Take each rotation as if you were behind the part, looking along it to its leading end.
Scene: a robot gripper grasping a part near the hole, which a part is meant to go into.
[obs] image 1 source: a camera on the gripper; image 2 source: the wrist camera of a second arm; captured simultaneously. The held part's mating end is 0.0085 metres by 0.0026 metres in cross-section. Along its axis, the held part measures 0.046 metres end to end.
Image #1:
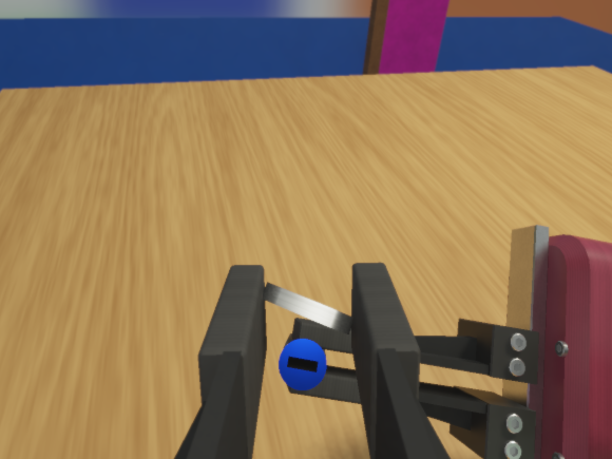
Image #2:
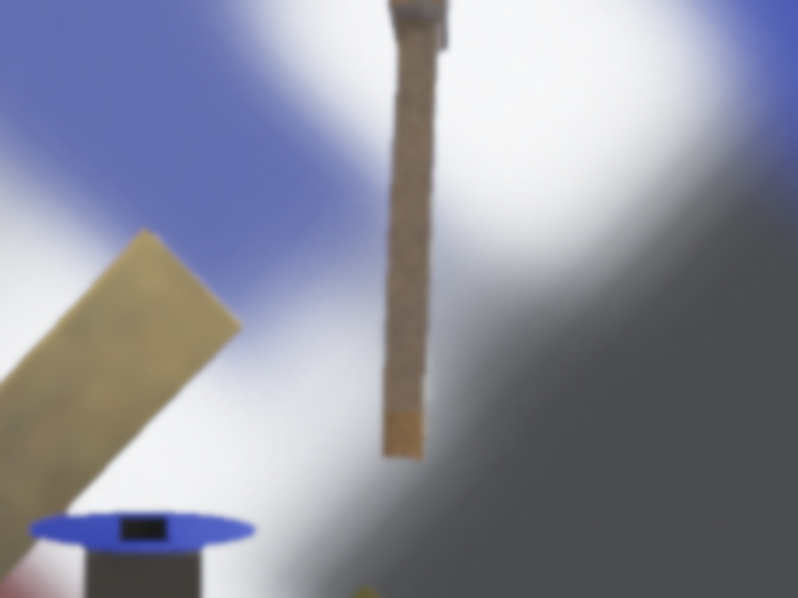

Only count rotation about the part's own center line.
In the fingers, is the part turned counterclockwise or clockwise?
Clockwise
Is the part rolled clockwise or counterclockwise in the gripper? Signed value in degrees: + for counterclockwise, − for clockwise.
-23
